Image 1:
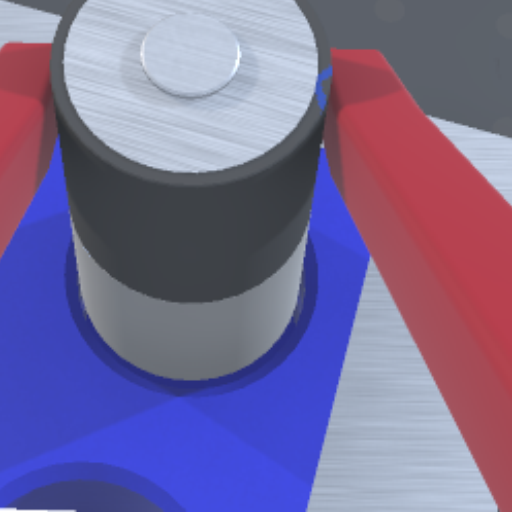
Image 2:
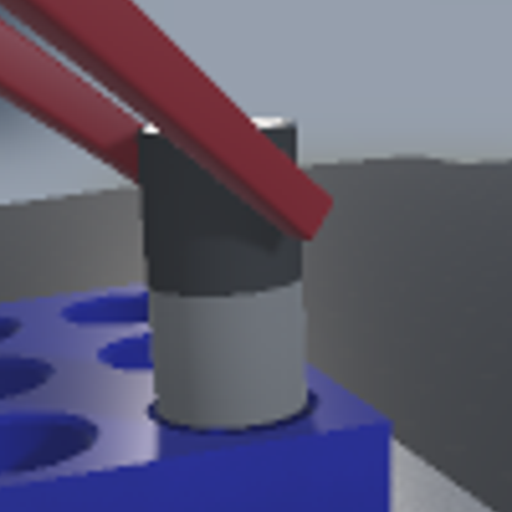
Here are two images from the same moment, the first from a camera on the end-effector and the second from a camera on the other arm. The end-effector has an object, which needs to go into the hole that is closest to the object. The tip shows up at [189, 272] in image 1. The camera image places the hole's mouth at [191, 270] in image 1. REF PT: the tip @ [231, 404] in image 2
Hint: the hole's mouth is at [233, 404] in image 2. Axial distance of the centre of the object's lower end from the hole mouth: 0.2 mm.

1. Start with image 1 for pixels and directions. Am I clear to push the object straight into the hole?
Yes. It's lined up and straight, so slide it straight in.
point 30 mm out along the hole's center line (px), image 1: [192, 178]
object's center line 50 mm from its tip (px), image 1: [190, 105]
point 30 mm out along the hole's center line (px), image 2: [226, 270]
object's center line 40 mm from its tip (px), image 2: [221, 223]
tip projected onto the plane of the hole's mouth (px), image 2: [231, 405]
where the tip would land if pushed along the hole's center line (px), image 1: [189, 273]
